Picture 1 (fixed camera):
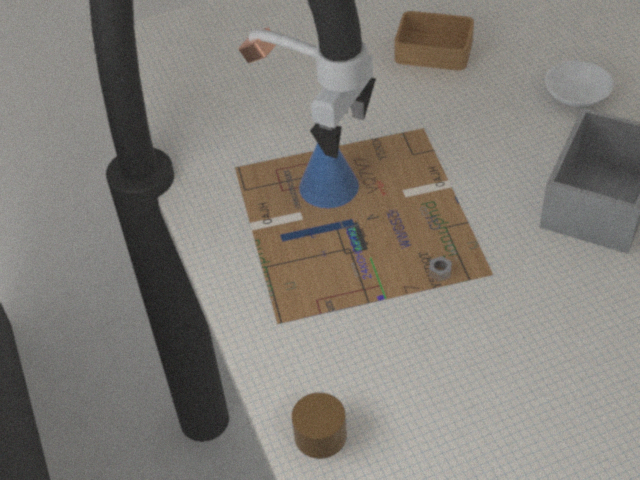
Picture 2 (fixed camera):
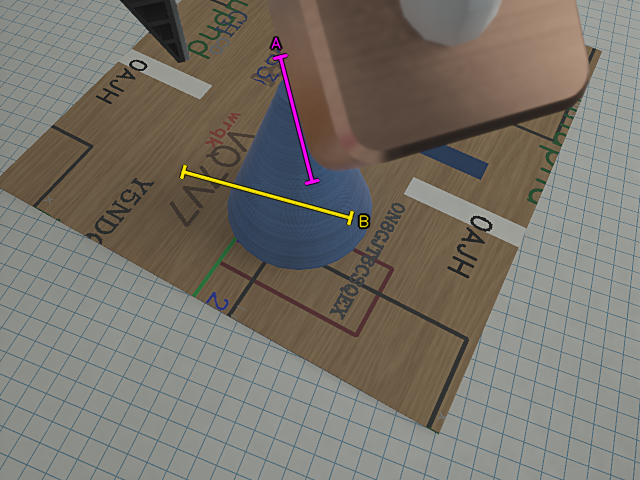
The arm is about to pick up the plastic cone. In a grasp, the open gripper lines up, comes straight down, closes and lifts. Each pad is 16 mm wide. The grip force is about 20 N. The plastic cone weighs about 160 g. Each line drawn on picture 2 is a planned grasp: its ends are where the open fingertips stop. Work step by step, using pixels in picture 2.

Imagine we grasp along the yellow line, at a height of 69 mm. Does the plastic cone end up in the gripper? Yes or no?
Open fingertips: [183, 171] and [350, 217]
Way in: clear.
Between the pads: nothing. They close 18 mm to the side of it.
Answer: No
